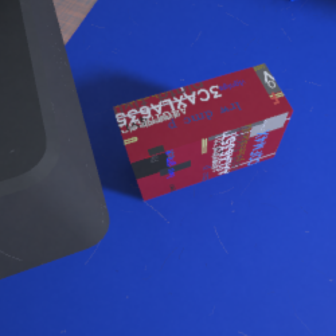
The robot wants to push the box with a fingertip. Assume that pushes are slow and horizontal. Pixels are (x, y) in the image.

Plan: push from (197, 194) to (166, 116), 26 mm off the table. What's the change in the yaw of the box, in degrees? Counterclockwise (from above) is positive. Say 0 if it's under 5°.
-49
